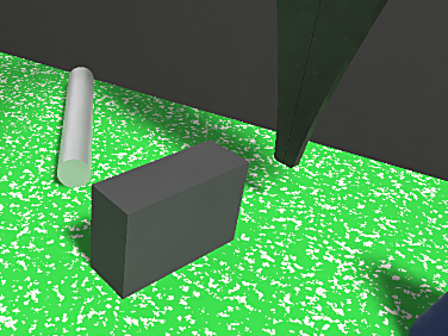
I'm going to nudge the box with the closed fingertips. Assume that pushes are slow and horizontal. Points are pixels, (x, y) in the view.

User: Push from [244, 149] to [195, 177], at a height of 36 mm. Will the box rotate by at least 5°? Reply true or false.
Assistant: false
